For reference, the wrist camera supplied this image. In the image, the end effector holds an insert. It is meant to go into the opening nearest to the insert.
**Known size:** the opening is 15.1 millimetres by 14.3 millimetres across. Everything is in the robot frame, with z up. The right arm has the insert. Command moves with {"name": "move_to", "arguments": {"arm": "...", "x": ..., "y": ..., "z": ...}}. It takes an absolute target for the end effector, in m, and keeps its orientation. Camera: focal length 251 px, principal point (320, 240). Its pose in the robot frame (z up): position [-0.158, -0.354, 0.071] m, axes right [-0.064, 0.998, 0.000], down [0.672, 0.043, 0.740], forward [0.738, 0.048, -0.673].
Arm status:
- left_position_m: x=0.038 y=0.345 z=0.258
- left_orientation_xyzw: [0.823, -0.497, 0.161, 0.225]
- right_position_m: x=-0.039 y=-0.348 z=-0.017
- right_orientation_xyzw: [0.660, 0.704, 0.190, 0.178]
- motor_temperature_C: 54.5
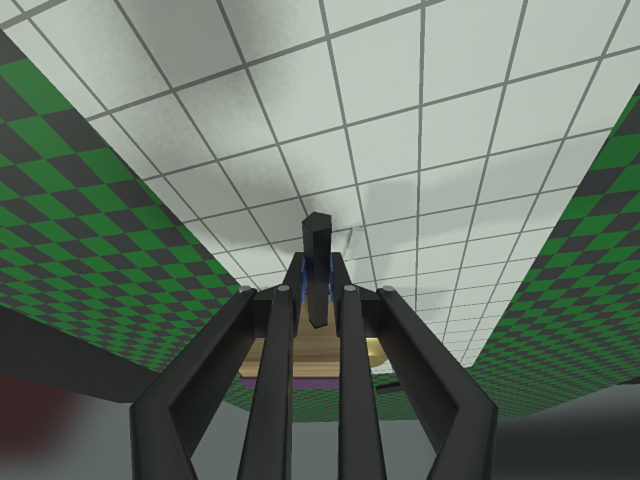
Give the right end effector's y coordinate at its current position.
-0.348
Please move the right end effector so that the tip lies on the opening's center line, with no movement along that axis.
{"name": "move_to", "arguments": {"arm": "right", "x": -0.039, "y": -0.348, "z": -0.017}}
